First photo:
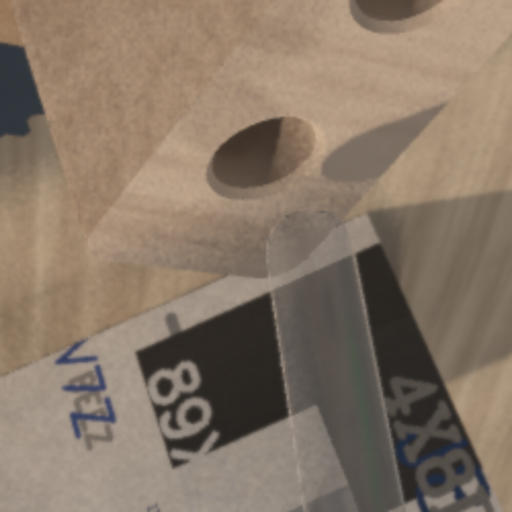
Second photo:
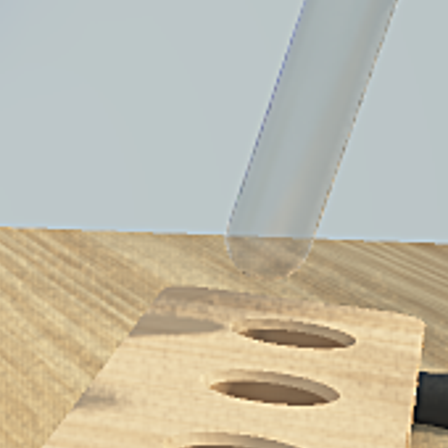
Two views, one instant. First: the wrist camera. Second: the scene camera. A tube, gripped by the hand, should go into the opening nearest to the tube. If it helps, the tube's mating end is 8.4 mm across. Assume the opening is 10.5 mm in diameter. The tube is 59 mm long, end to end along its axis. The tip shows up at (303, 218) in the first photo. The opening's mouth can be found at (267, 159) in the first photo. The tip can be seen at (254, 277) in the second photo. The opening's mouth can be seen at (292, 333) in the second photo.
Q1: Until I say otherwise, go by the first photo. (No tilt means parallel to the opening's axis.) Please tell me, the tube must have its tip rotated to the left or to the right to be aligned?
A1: To the left.
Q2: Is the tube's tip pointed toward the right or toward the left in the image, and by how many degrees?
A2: Toward the right, 10°
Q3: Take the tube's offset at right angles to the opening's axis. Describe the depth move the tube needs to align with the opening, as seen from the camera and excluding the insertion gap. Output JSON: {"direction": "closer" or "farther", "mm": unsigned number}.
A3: {"direction": "closer", "mm": 5.0}
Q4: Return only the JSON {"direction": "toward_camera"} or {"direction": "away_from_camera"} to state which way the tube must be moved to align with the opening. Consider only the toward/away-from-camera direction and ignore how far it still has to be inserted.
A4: {"direction": "toward_camera"}
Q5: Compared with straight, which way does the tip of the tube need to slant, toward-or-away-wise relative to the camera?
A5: Toward the camera
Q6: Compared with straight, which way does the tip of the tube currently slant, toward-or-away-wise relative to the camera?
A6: Away from the camera
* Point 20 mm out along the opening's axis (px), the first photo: (339, 331)
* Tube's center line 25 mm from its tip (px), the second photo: (338, 35)
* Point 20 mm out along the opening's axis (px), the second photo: (317, 131)
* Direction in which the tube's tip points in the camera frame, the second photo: [-0.28, 0.94, 0.20]
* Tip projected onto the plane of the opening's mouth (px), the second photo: (249, 322)
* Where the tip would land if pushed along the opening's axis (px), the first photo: (288, 182)
